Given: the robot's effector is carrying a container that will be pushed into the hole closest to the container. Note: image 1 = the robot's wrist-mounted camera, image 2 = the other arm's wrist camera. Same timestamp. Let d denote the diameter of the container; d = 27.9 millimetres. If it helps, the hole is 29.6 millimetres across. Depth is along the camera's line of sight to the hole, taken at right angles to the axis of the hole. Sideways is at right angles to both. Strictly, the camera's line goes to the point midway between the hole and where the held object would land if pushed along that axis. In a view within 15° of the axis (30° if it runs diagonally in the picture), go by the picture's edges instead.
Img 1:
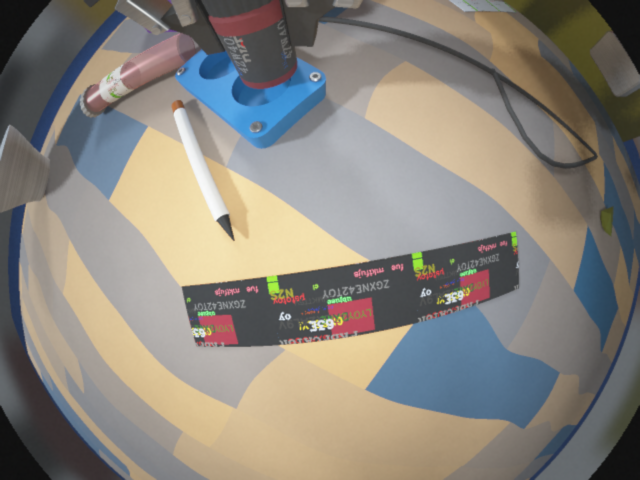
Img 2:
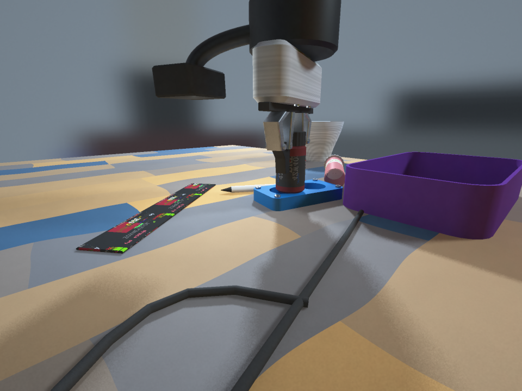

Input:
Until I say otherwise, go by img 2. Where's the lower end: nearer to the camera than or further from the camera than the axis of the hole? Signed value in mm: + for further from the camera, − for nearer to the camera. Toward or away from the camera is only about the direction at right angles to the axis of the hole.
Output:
-5

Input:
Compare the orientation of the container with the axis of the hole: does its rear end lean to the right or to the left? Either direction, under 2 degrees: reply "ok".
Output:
ok
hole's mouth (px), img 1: (260, 82)
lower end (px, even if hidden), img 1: (269, 70)
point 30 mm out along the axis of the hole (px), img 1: (241, 37)
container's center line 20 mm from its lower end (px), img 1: (259, 41)
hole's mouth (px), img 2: (284, 189)
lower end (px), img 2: (289, 190)
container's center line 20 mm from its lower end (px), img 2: (290, 170)
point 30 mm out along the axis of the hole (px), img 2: (284, 160)
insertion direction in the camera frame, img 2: [0.00, 0.96, 0.27]
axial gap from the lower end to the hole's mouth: 1 mm
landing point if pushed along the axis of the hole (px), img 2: (289, 191)
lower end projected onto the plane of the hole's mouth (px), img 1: (270, 72)
